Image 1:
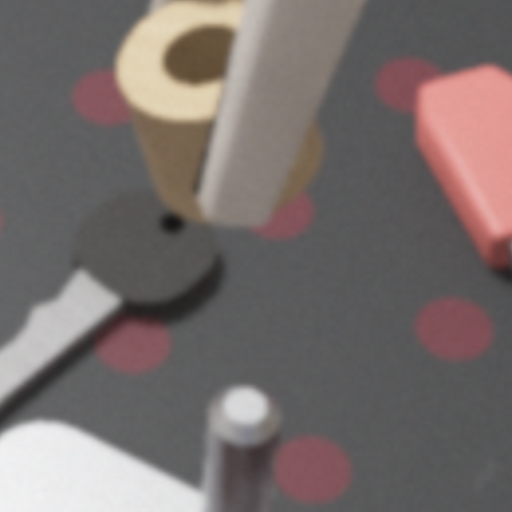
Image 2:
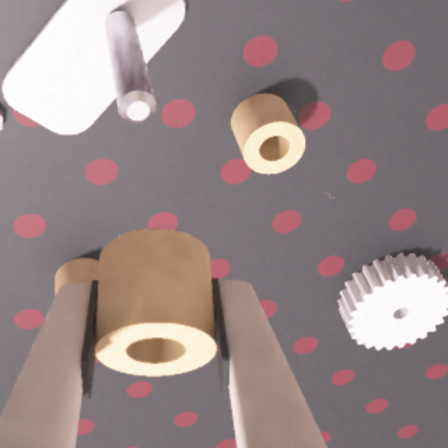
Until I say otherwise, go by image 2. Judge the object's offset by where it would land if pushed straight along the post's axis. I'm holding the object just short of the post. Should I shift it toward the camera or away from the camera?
I should shift it toward the camera.
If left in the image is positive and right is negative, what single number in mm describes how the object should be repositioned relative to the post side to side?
-2.6 mm
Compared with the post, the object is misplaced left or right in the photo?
Left
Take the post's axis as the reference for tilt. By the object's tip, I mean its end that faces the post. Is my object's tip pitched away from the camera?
No.
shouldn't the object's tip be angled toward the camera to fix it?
no
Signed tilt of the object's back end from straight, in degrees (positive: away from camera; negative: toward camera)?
+13°
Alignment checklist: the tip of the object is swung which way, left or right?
right
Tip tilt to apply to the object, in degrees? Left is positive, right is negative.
+9°
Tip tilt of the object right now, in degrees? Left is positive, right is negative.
-9°
